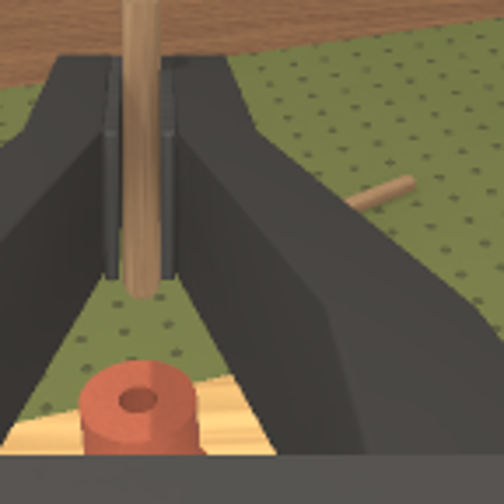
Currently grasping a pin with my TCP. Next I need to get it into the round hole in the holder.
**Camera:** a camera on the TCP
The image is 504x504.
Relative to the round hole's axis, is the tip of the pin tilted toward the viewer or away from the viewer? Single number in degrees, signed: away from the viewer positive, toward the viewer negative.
-11
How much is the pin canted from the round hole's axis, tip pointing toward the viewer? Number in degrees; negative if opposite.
+11
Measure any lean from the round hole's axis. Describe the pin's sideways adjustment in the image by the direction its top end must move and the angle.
Left, 4°
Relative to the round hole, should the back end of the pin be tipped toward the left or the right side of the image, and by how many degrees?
Toward the left side, 4 degrees
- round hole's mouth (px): (137, 399)
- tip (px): (141, 297)
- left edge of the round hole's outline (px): (118, 401)
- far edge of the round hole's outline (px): (136, 386)
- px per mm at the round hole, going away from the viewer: 5.4
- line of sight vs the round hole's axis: 49 degrees
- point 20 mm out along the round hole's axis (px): (126, 273)
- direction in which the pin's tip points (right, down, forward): [0.00, 0.97, 0.22]
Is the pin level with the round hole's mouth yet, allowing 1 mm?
no
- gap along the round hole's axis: 16.9 mm
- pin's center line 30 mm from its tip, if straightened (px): (124, 85)
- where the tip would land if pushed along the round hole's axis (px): (150, 404)
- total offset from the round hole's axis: 1.9 mm
